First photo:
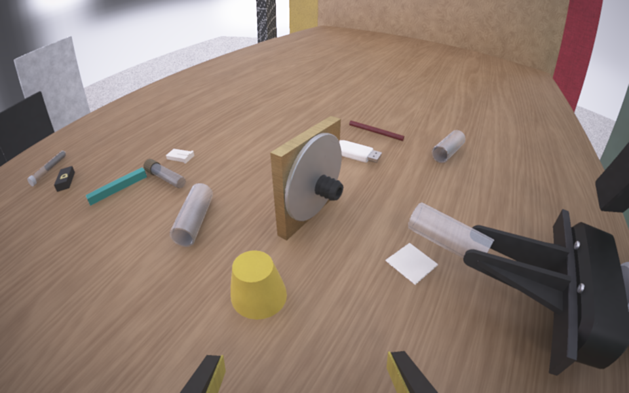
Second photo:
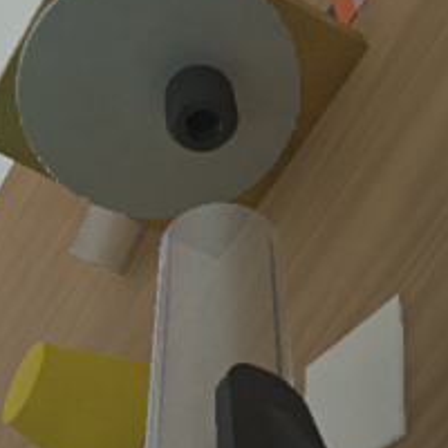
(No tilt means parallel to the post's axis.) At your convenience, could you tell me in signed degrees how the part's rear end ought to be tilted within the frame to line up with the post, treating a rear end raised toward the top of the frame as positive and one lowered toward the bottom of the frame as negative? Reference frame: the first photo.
+4.4°

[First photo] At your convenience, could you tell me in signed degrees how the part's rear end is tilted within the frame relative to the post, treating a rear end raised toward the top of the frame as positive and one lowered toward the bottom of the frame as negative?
-4.4°

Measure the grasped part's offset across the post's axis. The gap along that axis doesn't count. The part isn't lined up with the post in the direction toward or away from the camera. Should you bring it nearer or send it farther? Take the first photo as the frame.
Nearer

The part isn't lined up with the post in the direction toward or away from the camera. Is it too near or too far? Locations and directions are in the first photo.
Too far

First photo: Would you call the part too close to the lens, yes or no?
No

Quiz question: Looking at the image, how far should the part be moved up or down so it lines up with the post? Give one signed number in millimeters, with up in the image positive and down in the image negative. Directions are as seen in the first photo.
-5.1 mm

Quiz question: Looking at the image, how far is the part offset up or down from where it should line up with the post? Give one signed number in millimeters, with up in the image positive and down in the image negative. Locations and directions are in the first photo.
+5.1 mm

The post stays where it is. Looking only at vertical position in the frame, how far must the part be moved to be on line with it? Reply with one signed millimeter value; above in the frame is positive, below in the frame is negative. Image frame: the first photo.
-5.1 mm

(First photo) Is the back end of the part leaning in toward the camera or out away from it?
toward

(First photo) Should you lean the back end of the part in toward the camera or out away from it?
away
